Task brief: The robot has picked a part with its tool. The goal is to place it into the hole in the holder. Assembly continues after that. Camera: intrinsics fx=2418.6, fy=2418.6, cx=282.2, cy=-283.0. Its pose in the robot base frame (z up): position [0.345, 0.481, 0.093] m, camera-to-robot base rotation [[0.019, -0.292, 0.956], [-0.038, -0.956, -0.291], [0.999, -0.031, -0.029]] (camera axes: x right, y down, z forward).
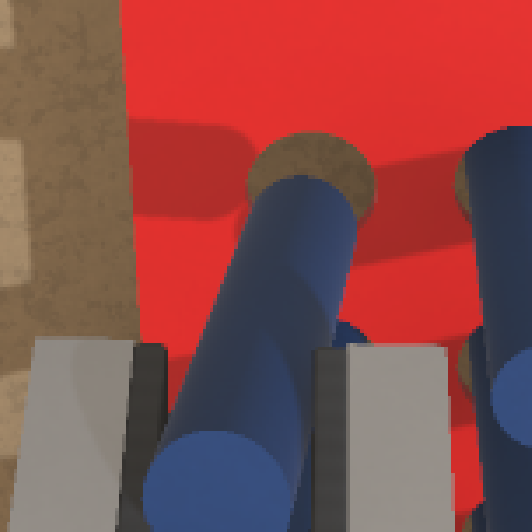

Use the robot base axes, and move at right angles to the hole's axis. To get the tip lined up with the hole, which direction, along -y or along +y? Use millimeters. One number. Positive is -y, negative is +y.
+3.1
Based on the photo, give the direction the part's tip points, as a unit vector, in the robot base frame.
[0.98, -0.19, 0.08]
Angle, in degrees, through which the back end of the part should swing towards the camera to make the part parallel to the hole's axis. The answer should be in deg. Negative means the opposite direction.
-11
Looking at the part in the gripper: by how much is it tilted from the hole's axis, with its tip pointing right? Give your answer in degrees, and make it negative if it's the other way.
+5
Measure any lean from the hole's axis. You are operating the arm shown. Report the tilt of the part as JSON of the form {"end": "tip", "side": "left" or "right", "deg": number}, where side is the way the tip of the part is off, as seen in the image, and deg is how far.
{"end": "tip", "side": "right", "deg": 5}
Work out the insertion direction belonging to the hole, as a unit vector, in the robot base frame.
[1.00, 0.00, 0.00]
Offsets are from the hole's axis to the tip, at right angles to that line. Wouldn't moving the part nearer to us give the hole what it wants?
No
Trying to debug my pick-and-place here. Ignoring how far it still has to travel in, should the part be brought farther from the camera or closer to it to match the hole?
Farther
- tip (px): [302, 229]
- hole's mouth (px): [311, 190]
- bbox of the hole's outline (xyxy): [246, 131, 376, 248]
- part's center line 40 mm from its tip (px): [231, 456]
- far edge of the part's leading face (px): [300, 282]
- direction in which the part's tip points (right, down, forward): [0.11, -0.10, 0.99]
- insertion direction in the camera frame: [0.02, -0.29, 0.96]
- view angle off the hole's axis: 28°
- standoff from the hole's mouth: 11.5 mm
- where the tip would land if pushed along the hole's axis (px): [304, 154]
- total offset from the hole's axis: 3.1 mm
